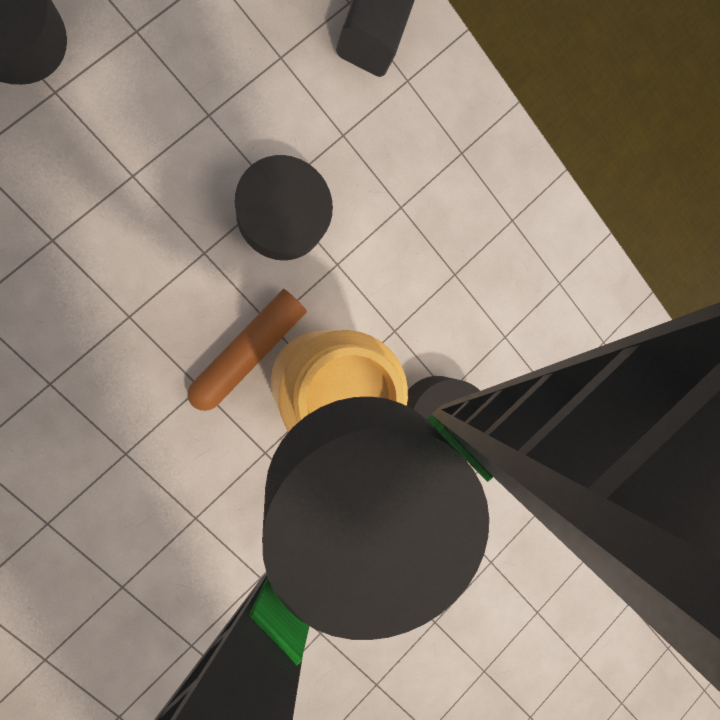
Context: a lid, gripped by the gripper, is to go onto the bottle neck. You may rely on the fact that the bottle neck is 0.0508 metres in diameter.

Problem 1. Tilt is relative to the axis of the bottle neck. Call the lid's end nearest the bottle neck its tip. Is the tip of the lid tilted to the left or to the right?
The tip is tilted to the right.

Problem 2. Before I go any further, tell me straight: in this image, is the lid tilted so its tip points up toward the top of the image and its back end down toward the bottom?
Yes

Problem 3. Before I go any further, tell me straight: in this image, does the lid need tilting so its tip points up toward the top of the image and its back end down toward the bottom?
No

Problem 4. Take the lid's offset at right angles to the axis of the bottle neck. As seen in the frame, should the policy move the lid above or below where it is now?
Above

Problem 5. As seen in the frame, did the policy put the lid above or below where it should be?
Below

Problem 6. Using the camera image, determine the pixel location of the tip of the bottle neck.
(352, 400)

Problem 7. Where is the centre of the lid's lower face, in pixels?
(361, 487)

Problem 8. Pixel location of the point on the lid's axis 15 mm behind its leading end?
(370, 511)

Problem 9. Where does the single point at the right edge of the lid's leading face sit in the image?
(450, 482)

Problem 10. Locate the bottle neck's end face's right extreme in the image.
(403, 399)

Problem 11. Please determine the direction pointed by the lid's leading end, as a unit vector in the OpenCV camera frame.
[-0.18, -0.19, 0.97]

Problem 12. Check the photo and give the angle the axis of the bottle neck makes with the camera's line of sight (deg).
14

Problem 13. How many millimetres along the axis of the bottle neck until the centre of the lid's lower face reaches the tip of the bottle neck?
Can't tell exactly from nearly end-on: about 72 to 96 mm. A side view would help.

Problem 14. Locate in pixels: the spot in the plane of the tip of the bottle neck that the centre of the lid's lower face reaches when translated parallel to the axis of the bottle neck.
(322, 433)

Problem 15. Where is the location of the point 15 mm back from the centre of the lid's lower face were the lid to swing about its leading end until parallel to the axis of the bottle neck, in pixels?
(373, 504)
